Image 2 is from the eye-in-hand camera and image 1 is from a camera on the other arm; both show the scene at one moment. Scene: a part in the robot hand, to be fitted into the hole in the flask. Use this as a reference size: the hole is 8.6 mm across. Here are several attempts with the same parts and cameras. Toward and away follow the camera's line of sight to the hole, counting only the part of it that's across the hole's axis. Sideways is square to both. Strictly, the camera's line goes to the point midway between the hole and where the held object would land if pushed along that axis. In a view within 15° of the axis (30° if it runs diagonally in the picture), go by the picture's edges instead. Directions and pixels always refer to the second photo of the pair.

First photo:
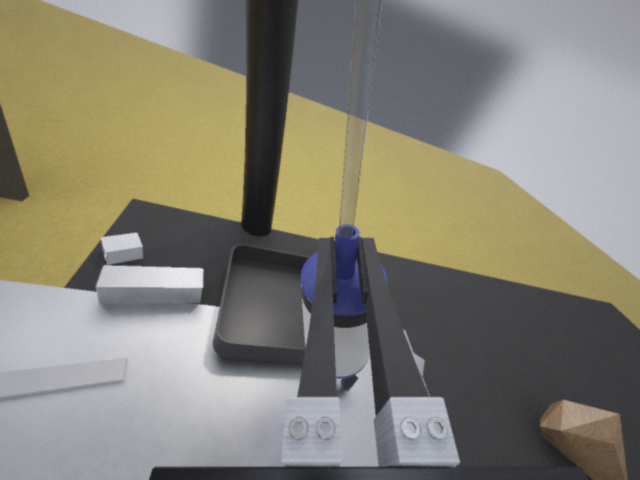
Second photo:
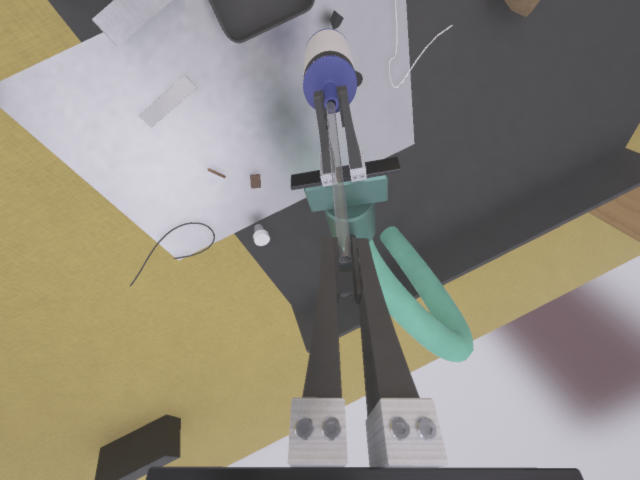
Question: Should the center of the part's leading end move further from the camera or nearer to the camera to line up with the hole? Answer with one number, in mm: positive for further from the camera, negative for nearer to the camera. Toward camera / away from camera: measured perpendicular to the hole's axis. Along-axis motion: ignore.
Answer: -1
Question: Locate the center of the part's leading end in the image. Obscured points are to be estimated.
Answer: (330, 105)
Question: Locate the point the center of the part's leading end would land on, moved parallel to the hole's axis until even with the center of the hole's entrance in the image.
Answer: (330, 105)
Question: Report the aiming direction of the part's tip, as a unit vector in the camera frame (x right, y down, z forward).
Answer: [-0.03, -0.81, 0.59]

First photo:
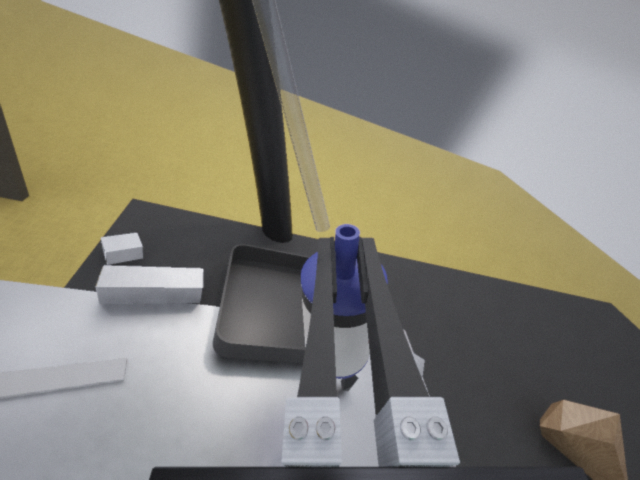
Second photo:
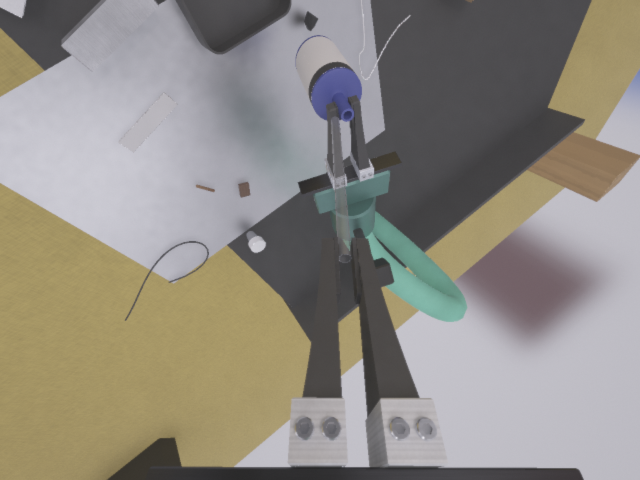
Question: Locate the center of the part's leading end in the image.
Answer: (335, 120)
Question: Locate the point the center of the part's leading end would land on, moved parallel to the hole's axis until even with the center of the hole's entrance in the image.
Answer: (334, 119)
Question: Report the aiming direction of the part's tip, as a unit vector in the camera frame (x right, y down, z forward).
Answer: [0.00, -0.75, 0.66]

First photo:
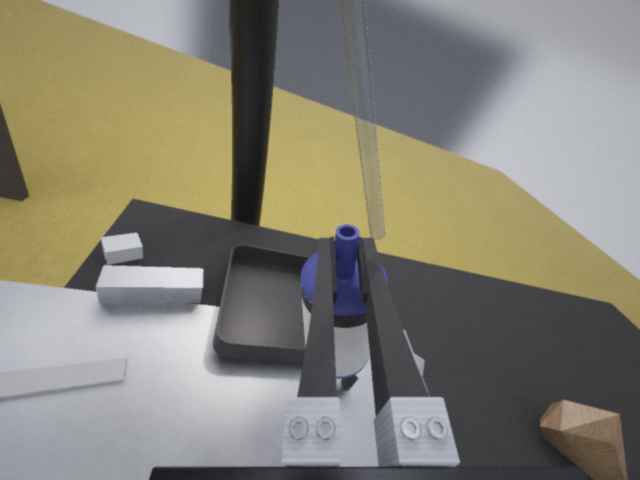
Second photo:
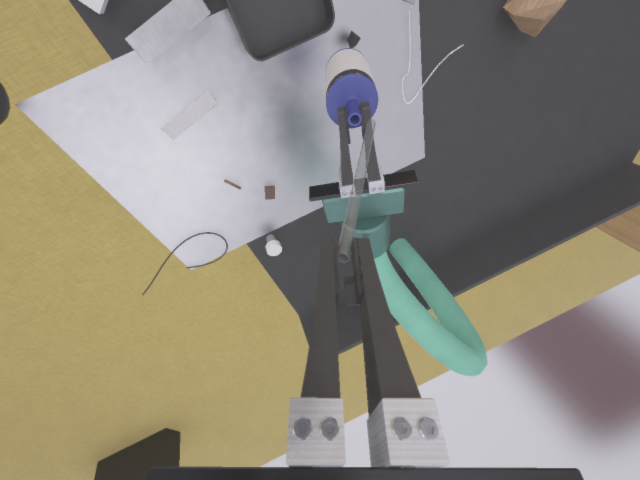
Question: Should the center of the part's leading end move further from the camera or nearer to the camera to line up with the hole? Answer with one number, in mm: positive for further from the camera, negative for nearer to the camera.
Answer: -7
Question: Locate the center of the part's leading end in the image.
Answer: (371, 122)
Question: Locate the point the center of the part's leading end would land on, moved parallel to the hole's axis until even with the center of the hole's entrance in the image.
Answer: (371, 121)
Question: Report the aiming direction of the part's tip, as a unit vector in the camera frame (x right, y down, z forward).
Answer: [0.22, -0.73, 0.65]

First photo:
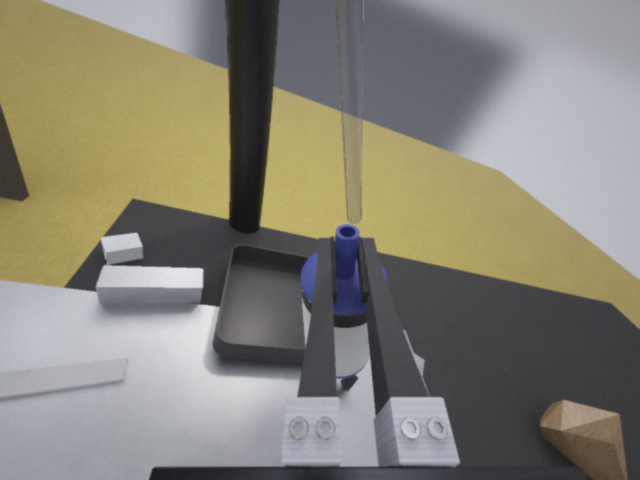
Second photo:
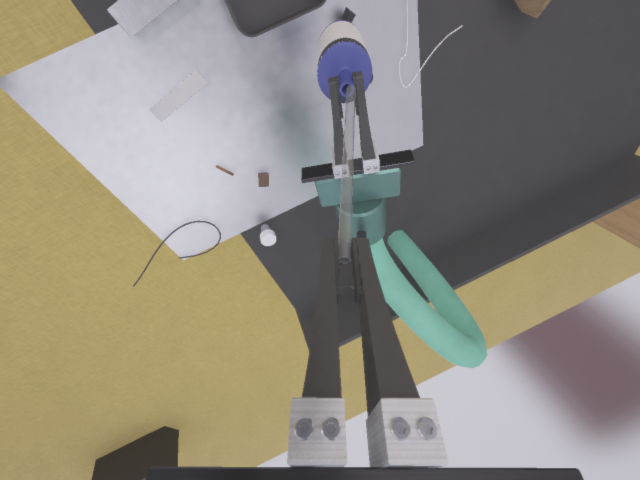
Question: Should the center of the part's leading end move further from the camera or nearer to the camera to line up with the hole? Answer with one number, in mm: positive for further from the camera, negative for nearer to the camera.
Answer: +2
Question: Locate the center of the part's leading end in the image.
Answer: (350, 89)
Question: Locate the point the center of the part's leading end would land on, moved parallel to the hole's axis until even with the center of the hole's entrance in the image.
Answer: (350, 86)
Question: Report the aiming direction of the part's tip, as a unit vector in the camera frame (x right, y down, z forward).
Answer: [0.08, -0.86, 0.51]

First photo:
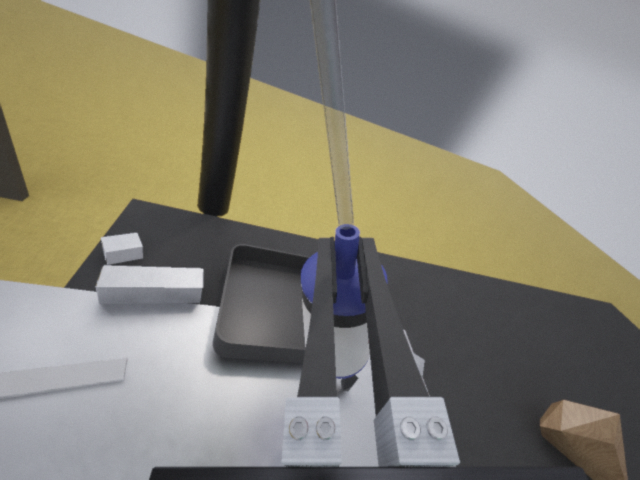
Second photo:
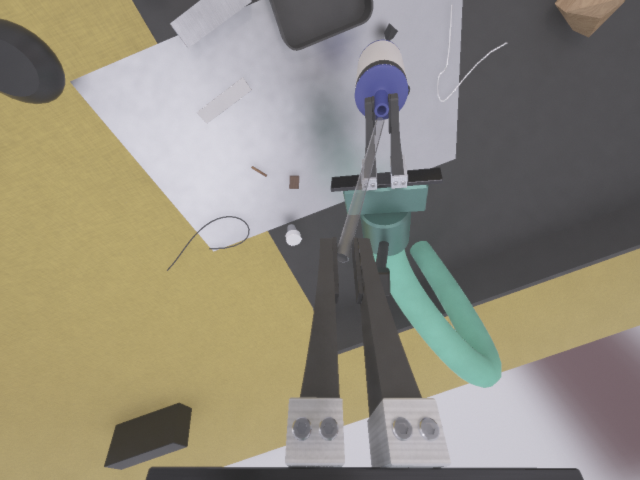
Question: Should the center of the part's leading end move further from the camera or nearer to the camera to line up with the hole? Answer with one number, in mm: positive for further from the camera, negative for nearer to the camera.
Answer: -6
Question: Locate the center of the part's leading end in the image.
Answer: (380, 121)
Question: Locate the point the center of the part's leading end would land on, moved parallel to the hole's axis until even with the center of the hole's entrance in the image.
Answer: (380, 116)
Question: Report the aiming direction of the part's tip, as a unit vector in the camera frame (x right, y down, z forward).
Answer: [0.27, -0.73, 0.63]
